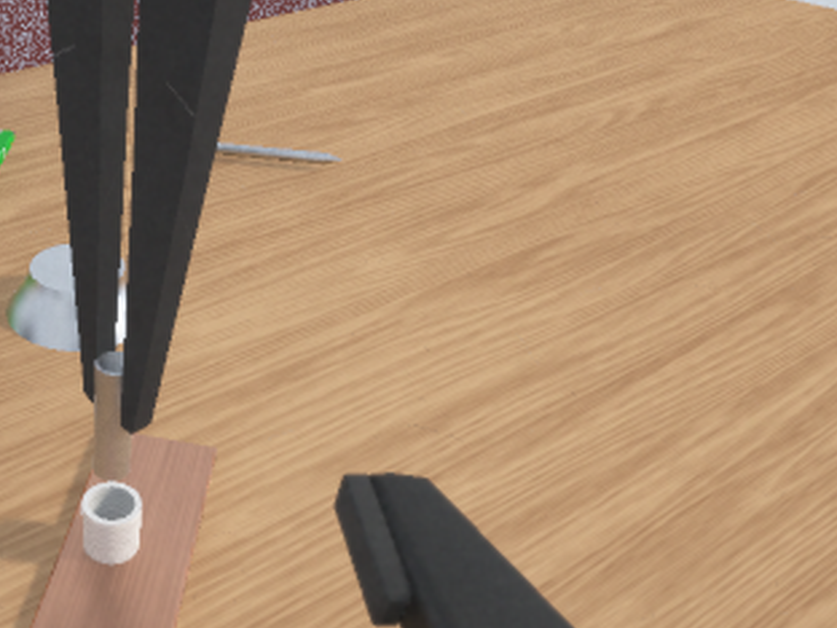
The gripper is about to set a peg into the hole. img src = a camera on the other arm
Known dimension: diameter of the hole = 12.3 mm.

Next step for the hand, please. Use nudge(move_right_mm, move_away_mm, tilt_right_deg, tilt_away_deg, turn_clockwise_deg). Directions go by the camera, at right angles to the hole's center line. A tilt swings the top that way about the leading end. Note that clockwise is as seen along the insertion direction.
nudge(0.3, -0.3, -1, -2, 0)
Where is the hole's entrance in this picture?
(111, 503)
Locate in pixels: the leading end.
(111, 469)
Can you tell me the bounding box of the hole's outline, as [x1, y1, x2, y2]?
[88, 486, 135, 520]
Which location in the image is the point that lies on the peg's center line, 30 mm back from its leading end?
(115, 370)
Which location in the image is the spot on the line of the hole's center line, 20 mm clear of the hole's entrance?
(113, 446)
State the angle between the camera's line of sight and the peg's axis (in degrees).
48°
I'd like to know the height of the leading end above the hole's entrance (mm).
12 mm
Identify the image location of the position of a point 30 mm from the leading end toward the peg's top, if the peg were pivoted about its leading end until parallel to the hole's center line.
(113, 372)
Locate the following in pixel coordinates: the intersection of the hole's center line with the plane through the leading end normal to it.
(112, 470)
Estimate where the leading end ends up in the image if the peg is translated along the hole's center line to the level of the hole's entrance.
(110, 502)
